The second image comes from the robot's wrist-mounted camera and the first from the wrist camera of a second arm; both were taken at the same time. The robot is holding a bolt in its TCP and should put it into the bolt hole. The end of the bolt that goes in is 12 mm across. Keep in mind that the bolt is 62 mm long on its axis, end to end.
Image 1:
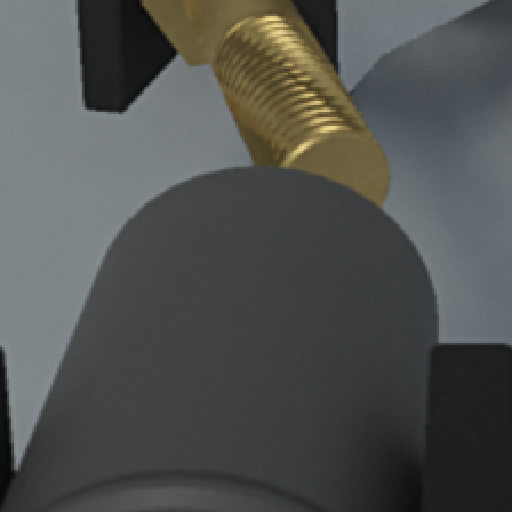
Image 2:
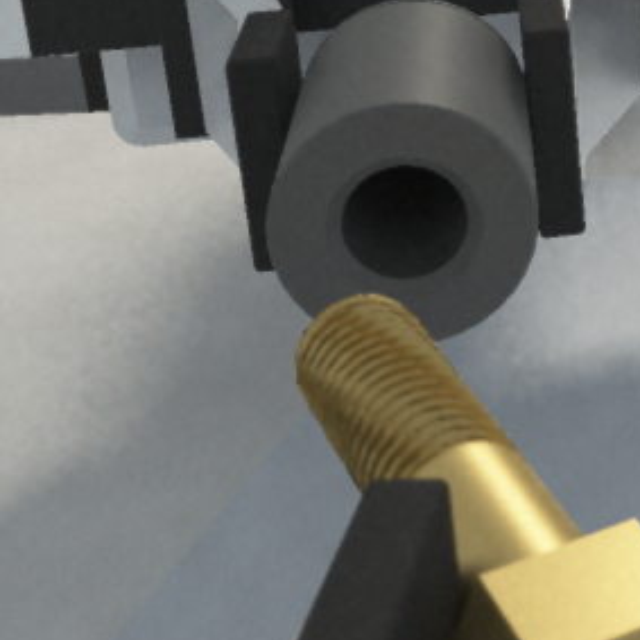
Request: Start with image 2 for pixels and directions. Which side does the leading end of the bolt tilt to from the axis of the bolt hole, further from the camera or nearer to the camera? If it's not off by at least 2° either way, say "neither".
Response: further
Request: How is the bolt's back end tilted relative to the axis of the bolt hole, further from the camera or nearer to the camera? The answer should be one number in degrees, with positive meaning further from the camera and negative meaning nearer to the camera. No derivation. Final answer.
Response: -5
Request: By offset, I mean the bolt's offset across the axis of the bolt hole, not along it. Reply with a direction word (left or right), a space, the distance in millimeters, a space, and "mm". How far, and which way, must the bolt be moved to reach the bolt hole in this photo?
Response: right 3.2 mm
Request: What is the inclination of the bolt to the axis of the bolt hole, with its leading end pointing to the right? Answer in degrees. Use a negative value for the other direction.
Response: -19
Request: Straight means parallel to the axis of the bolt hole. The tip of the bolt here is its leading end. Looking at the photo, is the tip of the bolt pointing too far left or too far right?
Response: It's pointing too far left.
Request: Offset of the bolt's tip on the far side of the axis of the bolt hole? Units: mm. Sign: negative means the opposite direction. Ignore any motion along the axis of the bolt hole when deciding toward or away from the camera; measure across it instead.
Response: +1.8
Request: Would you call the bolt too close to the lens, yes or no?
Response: No
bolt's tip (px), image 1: (333, 188)
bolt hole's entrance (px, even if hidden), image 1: (265, 319)
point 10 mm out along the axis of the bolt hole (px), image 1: (279, 254)
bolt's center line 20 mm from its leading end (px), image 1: (286, 98)
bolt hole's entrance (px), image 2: (404, 228)
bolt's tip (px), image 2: (357, 352)
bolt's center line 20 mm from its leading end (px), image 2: (424, 452)
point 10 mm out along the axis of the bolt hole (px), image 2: (400, 270)
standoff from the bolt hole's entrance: 23.6 mm
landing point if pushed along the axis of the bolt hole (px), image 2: (371, 242)
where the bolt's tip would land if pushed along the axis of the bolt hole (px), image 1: (309, 331)
